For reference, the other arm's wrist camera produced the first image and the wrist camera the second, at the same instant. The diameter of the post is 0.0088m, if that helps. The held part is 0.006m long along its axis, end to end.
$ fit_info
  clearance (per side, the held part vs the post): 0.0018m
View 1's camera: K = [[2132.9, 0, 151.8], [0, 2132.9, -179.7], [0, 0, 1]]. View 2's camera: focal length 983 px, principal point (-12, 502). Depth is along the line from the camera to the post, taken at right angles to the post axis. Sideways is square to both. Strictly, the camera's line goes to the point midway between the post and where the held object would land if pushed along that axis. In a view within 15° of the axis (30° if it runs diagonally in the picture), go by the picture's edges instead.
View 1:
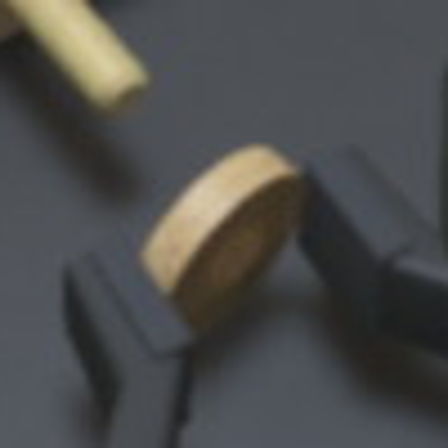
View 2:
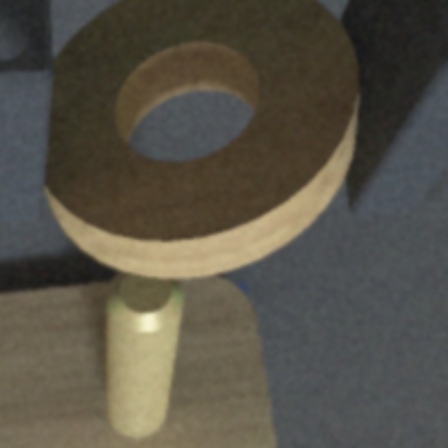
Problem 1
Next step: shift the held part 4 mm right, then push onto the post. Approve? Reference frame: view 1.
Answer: No. Tilt the held part's back end 8° left and 8° closer to the camera, pivoting on its leading end. Then make that move, and slide it straight on.
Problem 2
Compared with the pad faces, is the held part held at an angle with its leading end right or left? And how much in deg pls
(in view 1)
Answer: Left, 17°
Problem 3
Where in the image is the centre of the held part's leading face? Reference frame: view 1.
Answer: (203, 230)
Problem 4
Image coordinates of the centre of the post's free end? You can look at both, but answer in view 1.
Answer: (128, 99)
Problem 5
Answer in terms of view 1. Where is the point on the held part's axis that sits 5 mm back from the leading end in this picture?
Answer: (230, 253)
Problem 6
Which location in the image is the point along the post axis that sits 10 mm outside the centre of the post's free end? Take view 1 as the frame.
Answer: (167, 145)
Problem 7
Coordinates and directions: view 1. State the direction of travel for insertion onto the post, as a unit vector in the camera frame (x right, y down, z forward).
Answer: [-0.56, -0.56, 0.61]
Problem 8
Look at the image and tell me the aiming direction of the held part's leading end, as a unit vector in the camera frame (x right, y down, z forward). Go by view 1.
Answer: [-0.70, -0.53, 0.48]
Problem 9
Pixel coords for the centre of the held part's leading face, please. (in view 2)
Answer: (193, 145)
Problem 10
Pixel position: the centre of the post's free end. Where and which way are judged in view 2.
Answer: (145, 290)
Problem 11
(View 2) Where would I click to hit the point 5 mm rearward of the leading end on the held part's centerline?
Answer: (187, 108)
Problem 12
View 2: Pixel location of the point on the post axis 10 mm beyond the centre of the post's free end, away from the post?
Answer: (149, 243)
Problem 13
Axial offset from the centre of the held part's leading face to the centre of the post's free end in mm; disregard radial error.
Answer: 24 mm
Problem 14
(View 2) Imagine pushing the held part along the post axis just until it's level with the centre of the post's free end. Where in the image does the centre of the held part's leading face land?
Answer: (175, 276)
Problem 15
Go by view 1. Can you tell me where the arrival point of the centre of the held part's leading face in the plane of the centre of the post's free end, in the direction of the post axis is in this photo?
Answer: (107, 116)
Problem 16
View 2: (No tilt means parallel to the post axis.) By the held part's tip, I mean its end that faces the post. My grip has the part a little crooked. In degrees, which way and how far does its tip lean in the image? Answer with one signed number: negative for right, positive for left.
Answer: -11°
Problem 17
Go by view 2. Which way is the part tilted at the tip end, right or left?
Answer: Right
